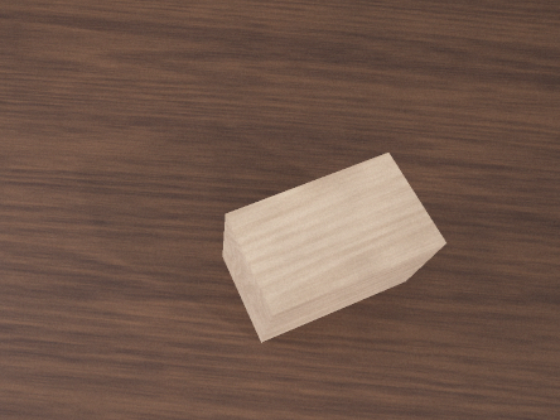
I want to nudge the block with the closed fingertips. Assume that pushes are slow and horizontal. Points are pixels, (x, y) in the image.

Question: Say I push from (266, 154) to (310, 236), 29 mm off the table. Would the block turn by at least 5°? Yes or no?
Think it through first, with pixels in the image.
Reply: In the image, it goes mostly down.
The center of mass is at (322, 250).
The push's line passes through the center of mass.
Pushing down, through the center of mass, slides it with almost no turn.
Answer: No
